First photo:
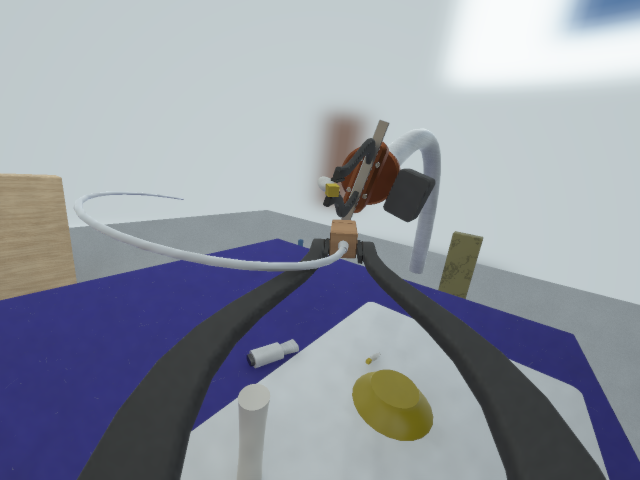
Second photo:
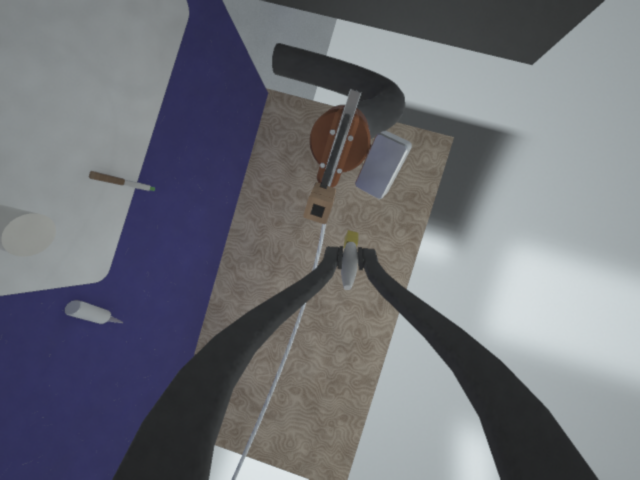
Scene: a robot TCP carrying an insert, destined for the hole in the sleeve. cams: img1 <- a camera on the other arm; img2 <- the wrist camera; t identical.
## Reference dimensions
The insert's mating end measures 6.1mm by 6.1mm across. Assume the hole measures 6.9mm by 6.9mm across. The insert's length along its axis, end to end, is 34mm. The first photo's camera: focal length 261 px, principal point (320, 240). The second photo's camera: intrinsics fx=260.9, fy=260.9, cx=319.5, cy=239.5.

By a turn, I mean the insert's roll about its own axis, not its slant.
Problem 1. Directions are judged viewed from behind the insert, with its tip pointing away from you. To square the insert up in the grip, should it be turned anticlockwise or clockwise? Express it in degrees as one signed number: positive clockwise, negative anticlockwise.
-15
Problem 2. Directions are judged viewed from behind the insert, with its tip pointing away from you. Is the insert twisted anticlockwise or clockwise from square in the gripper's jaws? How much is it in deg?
Clockwise, 15°
